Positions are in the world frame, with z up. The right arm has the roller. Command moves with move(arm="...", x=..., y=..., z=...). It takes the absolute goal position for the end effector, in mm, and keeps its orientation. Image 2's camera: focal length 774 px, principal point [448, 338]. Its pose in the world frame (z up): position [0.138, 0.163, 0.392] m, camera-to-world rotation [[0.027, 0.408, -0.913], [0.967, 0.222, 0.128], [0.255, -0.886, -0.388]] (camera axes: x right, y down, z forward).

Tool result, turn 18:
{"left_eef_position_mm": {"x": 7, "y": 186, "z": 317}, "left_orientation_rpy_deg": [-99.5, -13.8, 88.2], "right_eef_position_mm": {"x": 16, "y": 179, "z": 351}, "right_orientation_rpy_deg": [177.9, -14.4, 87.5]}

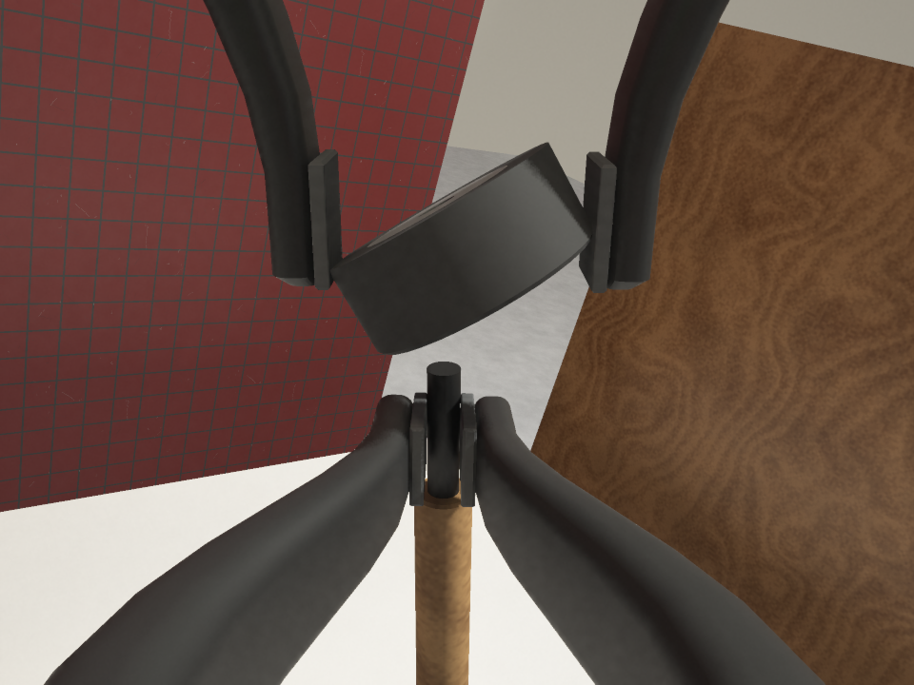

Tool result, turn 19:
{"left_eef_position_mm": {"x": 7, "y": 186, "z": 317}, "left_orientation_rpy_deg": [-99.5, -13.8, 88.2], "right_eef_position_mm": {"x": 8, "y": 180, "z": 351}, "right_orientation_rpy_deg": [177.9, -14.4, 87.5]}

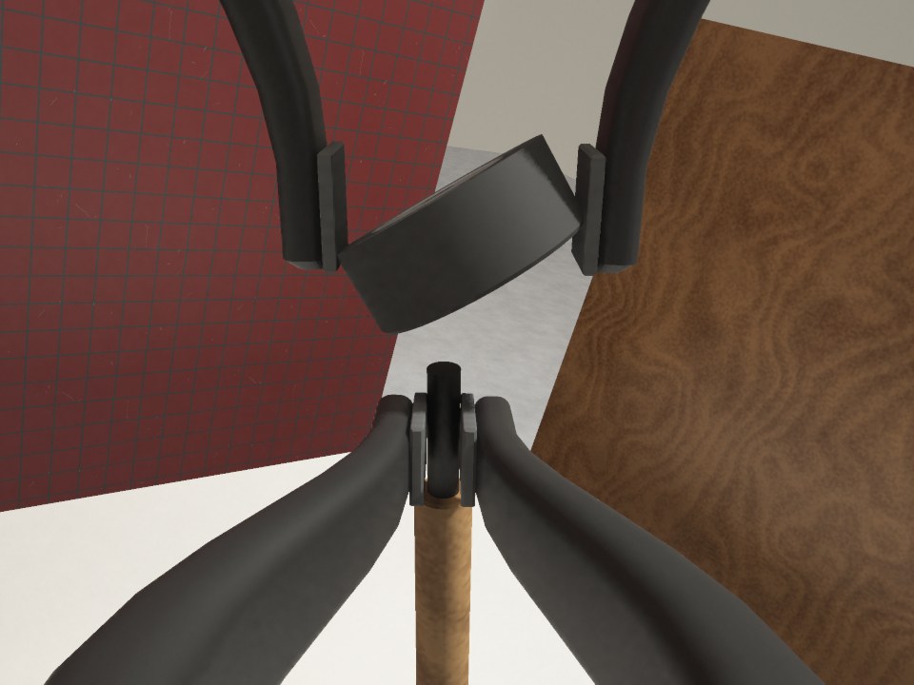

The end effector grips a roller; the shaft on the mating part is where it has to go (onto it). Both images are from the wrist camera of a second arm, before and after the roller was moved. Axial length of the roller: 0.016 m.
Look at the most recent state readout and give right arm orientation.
[177.9, -14.4, 87.5]
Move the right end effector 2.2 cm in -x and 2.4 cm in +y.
move(arm="right", x=-14, y=204, z=351)
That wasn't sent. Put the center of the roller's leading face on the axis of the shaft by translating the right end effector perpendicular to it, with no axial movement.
move(arm="right", x=6, y=173, z=349)
